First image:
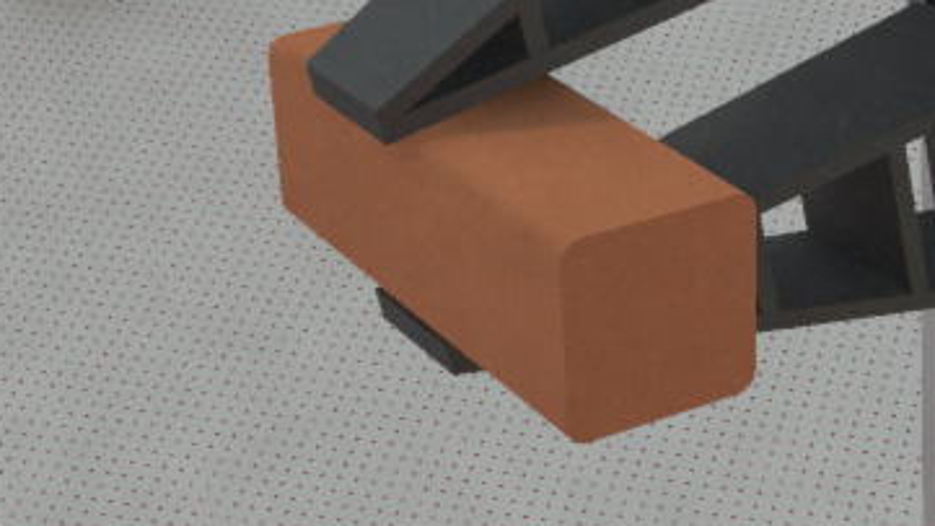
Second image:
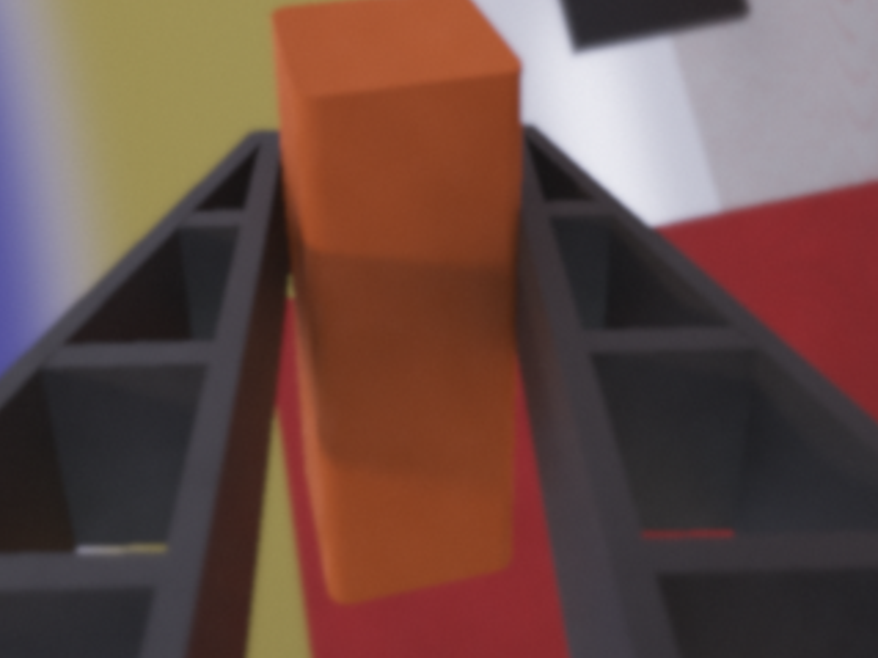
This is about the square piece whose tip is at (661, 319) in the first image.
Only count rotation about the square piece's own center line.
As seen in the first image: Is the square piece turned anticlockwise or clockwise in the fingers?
clockwise
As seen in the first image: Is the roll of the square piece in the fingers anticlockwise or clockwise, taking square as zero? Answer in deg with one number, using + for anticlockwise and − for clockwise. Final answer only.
-12
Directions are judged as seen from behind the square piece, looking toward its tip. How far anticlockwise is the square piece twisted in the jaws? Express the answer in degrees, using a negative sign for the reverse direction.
12
